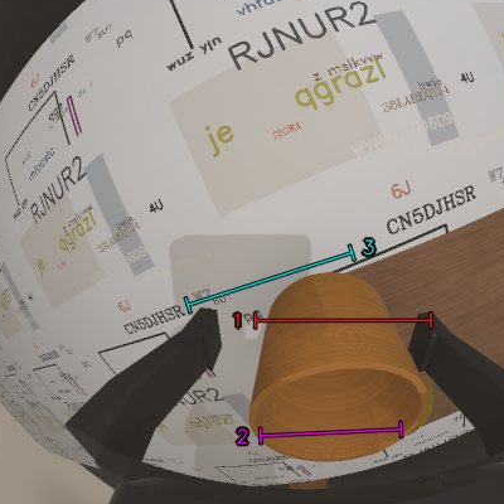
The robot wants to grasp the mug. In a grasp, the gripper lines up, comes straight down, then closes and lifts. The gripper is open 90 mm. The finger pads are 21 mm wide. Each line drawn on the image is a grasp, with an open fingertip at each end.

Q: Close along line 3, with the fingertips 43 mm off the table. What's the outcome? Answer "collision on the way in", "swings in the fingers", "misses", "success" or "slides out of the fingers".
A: misses
